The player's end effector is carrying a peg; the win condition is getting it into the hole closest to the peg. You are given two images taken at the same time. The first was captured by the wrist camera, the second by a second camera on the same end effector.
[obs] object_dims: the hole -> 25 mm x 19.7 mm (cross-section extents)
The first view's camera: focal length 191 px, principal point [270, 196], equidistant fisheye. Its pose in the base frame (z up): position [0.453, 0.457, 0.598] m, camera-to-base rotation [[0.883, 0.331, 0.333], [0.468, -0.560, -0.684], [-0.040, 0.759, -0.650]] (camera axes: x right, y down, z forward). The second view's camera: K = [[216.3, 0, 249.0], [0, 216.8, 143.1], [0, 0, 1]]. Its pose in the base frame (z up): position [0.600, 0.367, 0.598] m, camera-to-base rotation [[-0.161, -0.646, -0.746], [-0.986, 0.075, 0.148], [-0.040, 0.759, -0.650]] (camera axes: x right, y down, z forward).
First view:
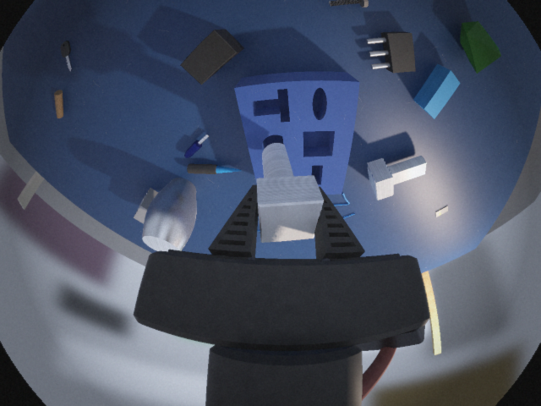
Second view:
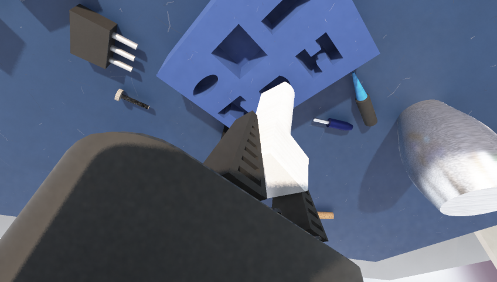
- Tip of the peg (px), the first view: [276, 155]
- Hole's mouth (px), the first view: [275, 146]
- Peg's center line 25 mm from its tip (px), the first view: [279, 172]
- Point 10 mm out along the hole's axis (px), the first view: [275, 153]
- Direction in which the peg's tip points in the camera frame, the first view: [-0.08, -0.68, 0.73]
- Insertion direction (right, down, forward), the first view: [0.04, -0.76, 0.65]
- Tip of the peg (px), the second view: [277, 95]
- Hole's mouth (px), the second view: [274, 89]
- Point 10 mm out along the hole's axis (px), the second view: [275, 97]
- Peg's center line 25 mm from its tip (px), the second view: [273, 116]
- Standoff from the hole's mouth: 9.9 mm
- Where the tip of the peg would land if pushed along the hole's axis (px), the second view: [277, 87]
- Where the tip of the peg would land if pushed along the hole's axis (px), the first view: [276, 148]
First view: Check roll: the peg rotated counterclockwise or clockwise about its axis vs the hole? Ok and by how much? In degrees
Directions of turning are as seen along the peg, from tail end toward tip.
6.5 deg clockwise
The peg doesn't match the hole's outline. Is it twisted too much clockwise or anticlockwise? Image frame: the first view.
clockwise
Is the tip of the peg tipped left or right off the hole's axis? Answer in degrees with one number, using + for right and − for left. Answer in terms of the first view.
-6.9
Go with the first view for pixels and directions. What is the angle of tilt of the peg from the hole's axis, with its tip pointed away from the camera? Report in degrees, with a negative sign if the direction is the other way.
6.4
